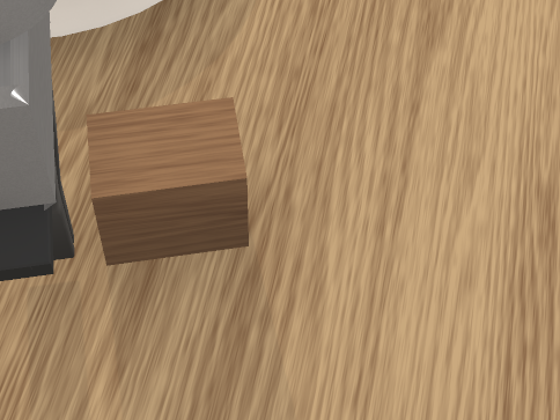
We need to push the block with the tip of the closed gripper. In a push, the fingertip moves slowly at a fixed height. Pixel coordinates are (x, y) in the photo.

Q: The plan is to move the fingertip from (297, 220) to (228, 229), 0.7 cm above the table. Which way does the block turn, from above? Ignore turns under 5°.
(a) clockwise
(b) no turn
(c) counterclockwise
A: a
